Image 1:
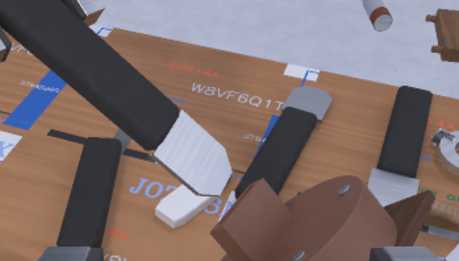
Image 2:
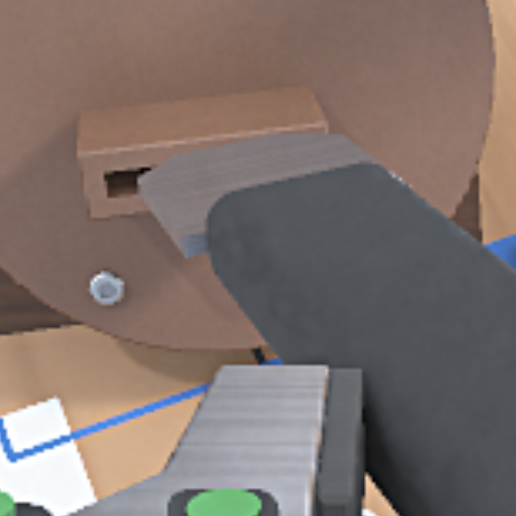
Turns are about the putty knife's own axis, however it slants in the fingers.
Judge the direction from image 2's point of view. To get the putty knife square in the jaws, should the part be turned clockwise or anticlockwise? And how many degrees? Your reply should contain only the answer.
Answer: 6.1° clockwise
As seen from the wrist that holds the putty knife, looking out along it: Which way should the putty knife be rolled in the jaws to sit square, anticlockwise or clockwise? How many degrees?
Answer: 6.1° clockwise
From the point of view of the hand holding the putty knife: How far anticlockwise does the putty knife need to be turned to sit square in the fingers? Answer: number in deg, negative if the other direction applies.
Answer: -6.1
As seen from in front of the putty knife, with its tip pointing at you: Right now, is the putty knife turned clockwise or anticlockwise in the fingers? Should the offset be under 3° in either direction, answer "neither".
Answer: Clockwise
